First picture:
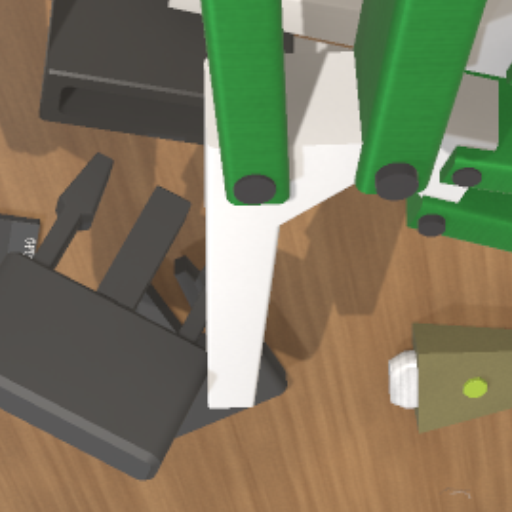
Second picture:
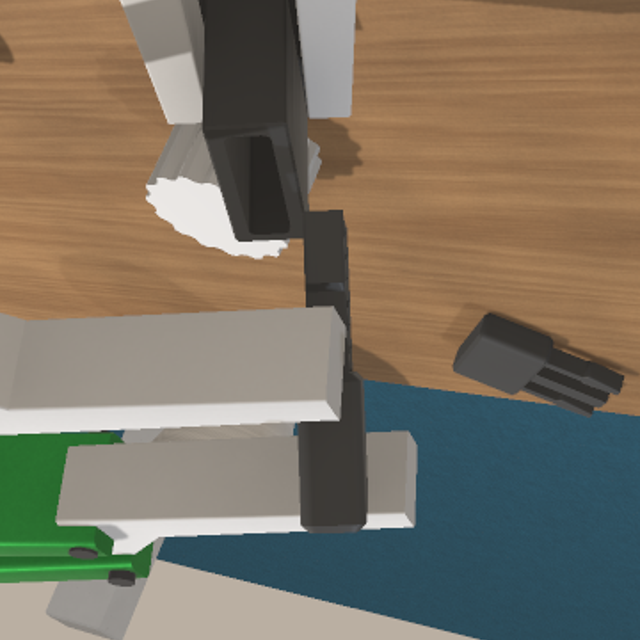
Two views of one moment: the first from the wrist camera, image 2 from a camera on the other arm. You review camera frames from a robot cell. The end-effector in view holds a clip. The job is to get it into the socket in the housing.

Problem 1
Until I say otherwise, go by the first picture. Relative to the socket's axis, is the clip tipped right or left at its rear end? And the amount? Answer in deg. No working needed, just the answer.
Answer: left, 21.1 degrees

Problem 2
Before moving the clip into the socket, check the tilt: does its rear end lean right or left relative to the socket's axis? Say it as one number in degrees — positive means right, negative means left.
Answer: -21.1
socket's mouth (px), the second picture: (259, 188)
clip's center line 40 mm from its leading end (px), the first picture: (48, 419)
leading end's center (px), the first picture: (172, 201)

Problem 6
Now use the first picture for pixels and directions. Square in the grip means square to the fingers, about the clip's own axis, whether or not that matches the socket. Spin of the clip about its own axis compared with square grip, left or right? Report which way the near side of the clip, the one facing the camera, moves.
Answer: right
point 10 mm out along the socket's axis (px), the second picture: (259, 251)
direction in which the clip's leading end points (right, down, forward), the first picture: [0.42, -0.81, 0.42]
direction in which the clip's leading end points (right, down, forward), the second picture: [-0.04, -0.99, 0.12]
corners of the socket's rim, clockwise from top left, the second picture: (222, 137), (270, 134), (292, 233), (249, 235)
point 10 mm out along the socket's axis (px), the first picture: (158, 175)

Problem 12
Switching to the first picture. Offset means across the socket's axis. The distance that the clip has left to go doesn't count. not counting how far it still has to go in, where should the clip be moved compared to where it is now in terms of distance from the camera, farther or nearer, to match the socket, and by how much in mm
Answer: nearer, 10 mm
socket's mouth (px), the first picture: (163, 115)
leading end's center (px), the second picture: (326, 220)
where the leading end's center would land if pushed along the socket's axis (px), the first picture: (175, 159)

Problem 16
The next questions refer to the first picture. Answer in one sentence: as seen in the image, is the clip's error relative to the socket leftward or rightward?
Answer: Its error is rightward.

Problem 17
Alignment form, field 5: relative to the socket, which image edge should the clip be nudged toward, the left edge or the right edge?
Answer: Left edge

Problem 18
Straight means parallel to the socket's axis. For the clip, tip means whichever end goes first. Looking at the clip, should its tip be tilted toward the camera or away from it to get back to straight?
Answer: toward

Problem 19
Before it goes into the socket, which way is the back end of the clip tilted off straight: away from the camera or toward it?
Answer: The back end is tilted 3.5° toward the camera.
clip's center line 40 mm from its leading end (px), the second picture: (337, 515)
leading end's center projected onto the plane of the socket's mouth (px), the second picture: (325, 173)
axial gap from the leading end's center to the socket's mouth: 7 mm

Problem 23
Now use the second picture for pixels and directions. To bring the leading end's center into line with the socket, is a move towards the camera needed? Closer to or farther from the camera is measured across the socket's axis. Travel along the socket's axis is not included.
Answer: no

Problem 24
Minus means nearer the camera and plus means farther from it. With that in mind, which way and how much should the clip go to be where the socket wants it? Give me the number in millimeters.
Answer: +4 mm

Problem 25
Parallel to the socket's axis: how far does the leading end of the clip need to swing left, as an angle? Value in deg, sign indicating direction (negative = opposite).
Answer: -1.4
